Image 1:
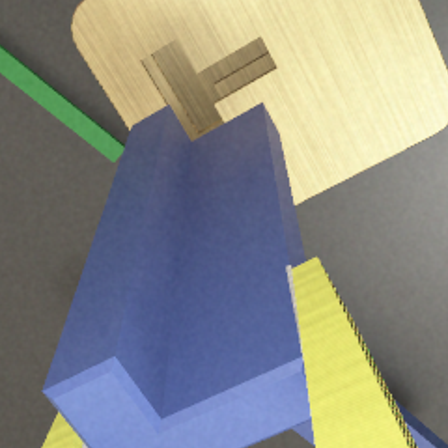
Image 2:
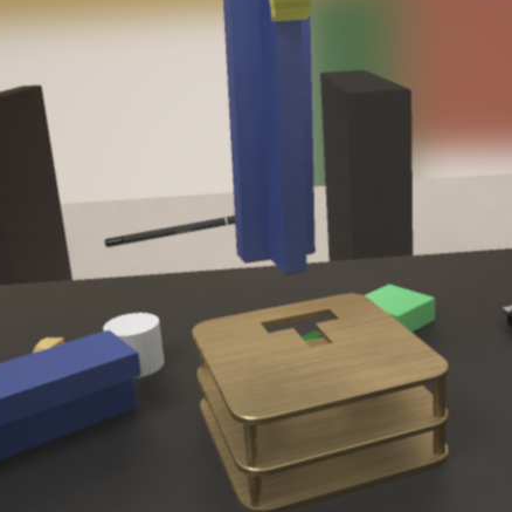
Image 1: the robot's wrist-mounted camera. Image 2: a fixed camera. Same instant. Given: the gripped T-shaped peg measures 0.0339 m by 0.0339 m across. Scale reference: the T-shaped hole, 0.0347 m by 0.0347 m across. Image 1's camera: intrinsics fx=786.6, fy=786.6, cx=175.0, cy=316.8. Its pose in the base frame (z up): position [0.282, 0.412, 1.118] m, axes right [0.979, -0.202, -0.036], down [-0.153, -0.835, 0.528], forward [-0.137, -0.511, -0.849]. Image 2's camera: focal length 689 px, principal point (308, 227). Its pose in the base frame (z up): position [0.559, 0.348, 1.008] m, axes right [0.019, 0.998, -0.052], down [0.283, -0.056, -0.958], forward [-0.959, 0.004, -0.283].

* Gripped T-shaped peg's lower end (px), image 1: (216, 146)
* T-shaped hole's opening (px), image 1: (218, 81)
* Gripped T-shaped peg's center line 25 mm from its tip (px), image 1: (215, 178)
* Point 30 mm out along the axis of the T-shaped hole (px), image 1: (219, 111)
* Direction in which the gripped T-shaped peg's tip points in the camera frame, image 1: [0.05, -0.50, 0.86]
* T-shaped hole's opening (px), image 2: (307, 329)
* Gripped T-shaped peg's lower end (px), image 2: (283, 262)
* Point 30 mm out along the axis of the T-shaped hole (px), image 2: (304, 267)
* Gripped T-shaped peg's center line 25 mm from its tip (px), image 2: (281, 208)
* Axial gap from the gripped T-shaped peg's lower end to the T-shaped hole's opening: 31.6 mm
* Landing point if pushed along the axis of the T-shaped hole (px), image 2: (288, 328)
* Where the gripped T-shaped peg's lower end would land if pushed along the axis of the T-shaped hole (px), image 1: (215, 111)
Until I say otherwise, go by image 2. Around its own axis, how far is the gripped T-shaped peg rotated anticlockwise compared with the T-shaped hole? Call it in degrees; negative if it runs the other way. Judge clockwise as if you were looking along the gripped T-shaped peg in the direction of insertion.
0.0
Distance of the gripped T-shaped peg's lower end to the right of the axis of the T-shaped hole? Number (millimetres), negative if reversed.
-9.0
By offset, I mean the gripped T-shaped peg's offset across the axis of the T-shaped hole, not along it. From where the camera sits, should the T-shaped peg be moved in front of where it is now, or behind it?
in front
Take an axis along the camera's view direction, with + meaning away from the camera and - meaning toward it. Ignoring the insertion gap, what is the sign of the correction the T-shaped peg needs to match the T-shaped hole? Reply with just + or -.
-
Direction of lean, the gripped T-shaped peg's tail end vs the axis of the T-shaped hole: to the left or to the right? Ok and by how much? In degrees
1.7 degrees right
